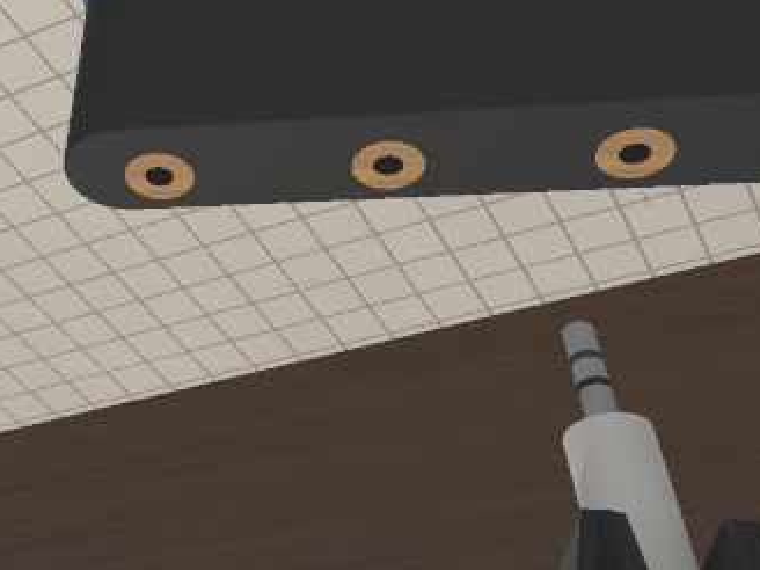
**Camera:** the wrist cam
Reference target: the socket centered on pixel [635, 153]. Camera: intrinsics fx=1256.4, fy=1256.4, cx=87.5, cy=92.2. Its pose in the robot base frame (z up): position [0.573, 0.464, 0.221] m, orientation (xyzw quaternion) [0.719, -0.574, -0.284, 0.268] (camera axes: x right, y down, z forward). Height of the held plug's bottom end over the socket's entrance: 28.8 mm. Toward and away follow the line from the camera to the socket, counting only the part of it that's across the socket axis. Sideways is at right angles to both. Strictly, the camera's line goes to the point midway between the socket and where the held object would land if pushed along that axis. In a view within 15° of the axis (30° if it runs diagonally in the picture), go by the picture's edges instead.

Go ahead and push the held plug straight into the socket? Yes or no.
No. Tilt the held plug's back end 4° left, pivoting on its leading end. Move the held plug 11 mm right and 5 mm to the far side. Then guide it straight in.

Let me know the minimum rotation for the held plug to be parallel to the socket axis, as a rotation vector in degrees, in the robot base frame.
[-4, -1, 0]

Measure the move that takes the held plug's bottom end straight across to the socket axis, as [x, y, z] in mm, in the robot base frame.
[1.9, -12.3, 0.0]

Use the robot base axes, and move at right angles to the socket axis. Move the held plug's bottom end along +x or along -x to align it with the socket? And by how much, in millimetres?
+x, 2 mm

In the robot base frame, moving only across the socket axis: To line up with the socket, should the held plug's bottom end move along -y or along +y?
-y
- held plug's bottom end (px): (576, 326)
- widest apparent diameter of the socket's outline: 34 px
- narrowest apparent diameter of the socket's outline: 20 px
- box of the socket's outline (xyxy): [618, 143, 651, 163]
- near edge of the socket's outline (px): (633, 143)
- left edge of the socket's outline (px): (618, 156)
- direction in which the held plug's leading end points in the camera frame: [0.03, -0.72, 0.70]
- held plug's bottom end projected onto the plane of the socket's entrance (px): (540, 144)
